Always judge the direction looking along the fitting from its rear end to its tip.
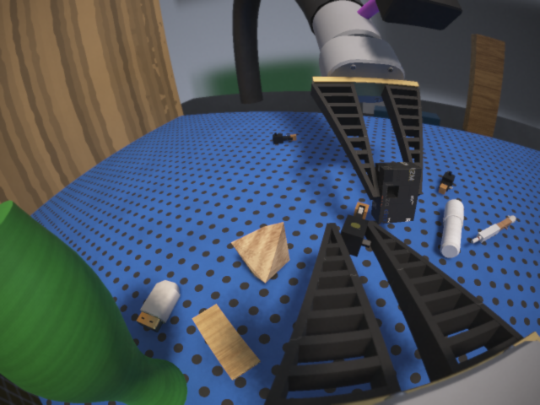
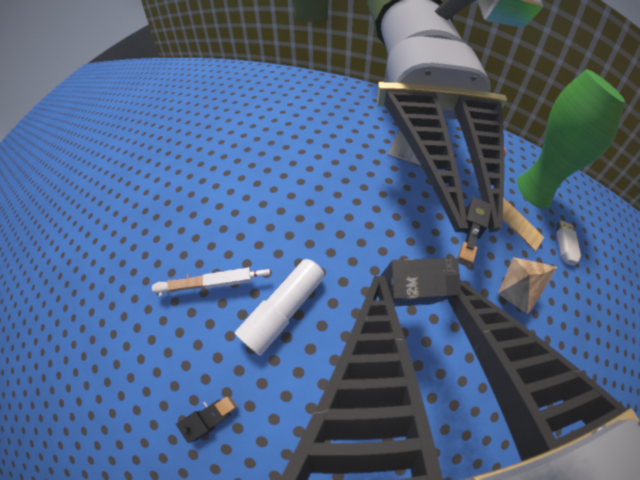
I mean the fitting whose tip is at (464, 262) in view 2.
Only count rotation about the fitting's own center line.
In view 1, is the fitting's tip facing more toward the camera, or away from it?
Away

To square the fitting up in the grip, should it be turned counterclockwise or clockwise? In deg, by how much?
5 degrees counterclockwise
